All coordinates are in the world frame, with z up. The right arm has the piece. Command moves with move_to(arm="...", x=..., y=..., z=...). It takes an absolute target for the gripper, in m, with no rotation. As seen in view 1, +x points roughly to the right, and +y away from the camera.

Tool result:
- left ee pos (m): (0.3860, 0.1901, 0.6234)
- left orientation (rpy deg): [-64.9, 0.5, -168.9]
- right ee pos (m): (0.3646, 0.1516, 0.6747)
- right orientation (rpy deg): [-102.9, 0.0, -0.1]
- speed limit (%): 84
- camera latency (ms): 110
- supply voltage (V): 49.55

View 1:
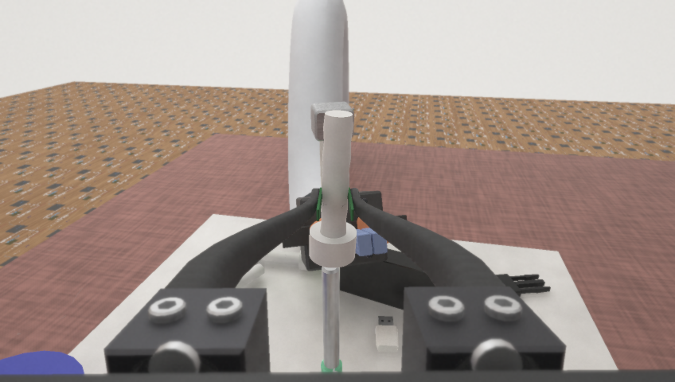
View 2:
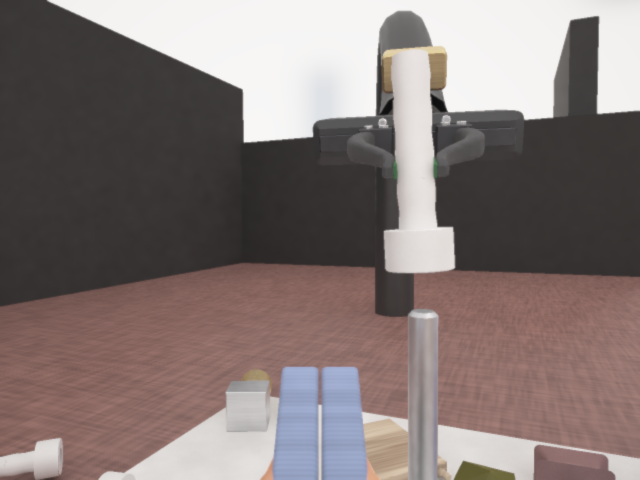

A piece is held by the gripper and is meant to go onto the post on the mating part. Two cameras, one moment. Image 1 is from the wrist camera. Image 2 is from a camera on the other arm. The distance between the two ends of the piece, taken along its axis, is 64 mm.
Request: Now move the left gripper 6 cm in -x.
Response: move_to(arm="left", x=0.3260, y=0.1901, z=0.6234)
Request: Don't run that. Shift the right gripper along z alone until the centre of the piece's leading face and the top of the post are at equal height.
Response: move_to(arm="right", x=0.3646, y=0.1516, z=0.6632)
